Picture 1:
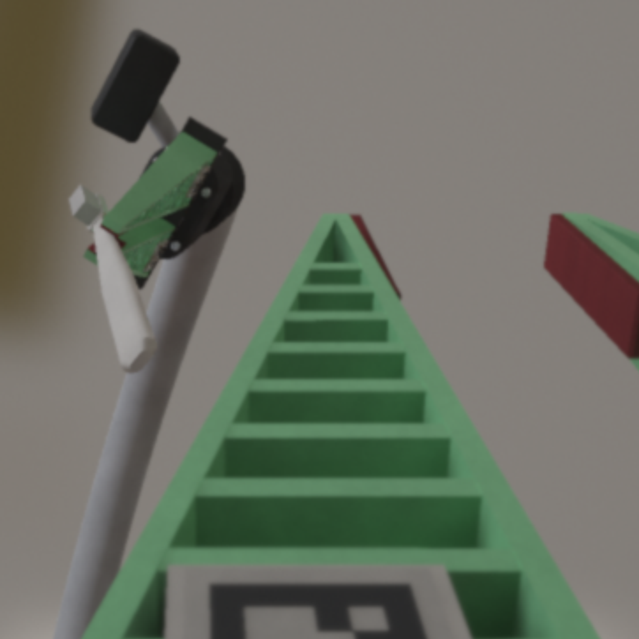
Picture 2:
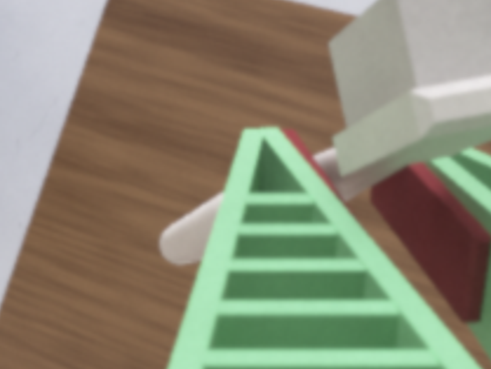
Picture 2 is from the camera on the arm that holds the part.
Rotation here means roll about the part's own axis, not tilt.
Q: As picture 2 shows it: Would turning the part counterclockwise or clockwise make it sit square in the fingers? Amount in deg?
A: 10° clockwise
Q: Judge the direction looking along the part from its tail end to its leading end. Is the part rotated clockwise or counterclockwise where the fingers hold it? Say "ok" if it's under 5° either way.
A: Counterclockwise
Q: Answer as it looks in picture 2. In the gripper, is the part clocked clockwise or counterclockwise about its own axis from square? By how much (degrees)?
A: 10° counterclockwise
